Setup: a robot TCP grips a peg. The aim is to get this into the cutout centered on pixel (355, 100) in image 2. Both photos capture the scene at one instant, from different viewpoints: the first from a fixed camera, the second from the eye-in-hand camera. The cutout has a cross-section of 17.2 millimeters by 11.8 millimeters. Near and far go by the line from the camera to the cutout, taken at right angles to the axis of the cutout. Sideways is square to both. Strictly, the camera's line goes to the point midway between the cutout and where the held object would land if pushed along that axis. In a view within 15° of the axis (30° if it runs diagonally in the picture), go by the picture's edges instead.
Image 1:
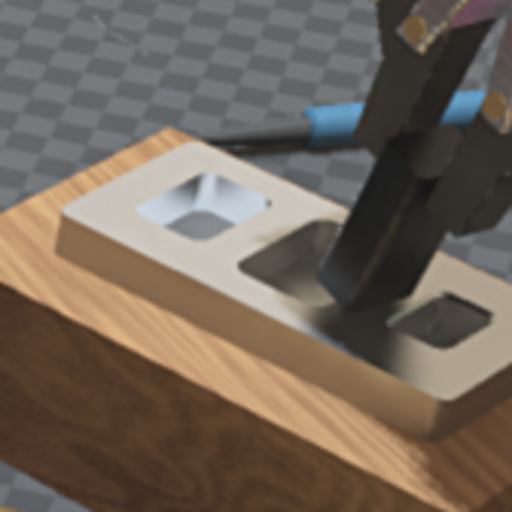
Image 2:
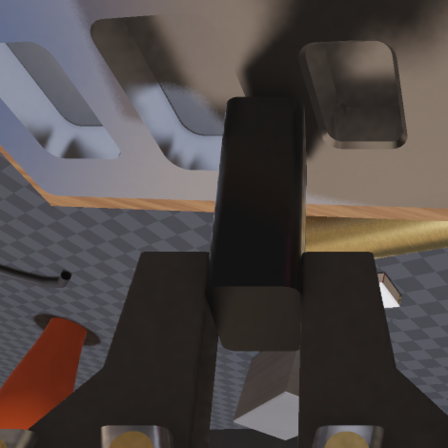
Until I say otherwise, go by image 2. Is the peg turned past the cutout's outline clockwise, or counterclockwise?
clockwise

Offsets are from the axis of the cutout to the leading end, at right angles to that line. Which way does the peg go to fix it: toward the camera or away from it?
Toward the camera, 11.0 mm.

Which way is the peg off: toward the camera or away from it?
Away from the camera, 11.0 mm.

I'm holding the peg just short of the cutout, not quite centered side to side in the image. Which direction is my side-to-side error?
Leftward.

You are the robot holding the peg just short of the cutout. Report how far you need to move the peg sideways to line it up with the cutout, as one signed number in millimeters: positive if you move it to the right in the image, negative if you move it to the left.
+10.1 mm

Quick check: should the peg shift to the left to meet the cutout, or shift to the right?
It should shift to the right.

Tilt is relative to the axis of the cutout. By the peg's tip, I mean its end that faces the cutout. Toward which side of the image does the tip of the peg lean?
Left

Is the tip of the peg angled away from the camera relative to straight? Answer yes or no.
yes
